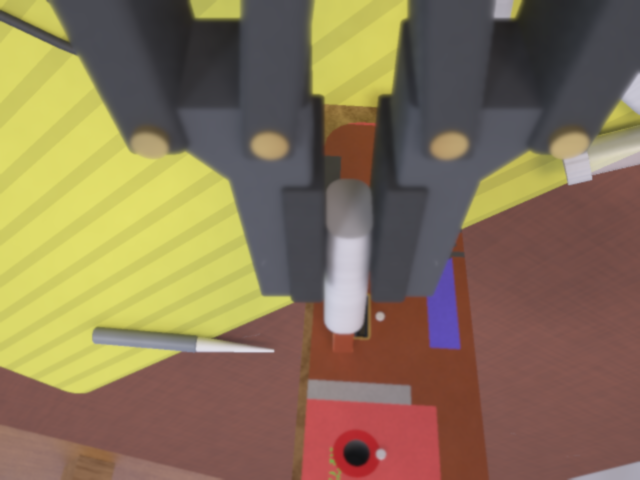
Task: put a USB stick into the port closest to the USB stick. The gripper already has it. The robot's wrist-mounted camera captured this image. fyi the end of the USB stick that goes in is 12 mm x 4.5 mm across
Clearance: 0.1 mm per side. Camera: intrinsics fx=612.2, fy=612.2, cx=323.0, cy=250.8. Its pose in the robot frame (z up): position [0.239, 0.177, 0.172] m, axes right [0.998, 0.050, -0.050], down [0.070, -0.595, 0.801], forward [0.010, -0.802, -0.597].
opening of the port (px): (358, 315)
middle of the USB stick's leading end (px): (342, 330)
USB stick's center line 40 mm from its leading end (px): (347, 232)
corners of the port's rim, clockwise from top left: (349, 293), (368, 294), (368, 338), (348, 336)
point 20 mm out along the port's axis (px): (366, 268)
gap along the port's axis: 0.5 mm
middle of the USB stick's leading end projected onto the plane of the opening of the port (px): (342, 331)

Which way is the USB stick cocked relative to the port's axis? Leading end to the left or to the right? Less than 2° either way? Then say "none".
none

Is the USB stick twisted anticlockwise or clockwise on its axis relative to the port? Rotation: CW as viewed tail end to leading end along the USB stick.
anticlockwise

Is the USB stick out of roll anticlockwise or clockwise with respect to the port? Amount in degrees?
anticlockwise, 3°

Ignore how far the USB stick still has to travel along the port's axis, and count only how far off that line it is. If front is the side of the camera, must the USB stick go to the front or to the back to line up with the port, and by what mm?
To the back, 4.9 mm.

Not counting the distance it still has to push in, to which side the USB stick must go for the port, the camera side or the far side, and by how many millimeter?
To the far side, 4.9 mm.

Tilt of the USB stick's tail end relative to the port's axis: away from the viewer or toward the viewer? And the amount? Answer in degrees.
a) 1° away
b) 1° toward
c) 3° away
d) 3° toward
d

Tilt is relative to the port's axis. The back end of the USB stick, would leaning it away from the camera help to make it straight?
Yes

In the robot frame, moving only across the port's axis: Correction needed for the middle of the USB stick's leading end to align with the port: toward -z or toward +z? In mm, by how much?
-z, 4.6 mm

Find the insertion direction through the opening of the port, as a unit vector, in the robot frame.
[0.02, -1.00, 0.00]

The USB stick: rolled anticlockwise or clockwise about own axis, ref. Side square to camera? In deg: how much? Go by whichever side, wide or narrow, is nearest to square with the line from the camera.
anticlockwise, 4°
